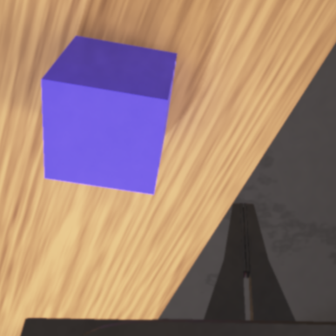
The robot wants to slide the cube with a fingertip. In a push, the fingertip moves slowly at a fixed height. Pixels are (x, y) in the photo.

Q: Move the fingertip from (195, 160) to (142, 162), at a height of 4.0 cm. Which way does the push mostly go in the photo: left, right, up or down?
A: left

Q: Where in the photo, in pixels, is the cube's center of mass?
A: (113, 113)

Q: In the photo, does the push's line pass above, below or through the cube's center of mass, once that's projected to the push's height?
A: Below it

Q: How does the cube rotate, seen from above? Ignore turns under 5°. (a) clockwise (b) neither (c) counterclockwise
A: a
